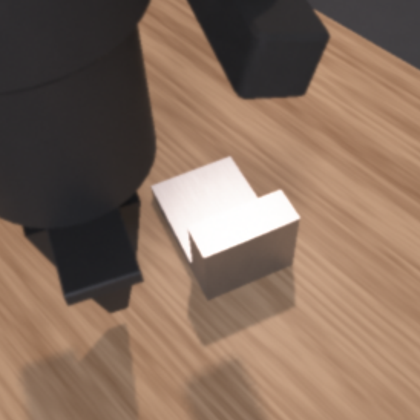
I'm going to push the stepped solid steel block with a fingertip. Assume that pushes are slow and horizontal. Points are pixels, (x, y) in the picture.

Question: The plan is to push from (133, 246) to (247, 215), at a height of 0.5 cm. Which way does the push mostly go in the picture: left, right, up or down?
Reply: right

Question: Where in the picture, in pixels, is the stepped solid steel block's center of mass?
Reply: (229, 231)

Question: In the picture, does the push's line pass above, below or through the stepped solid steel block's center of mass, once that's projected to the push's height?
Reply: Above it

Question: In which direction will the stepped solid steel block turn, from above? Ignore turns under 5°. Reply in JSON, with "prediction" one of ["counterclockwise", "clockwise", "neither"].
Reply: {"prediction": "clockwise"}
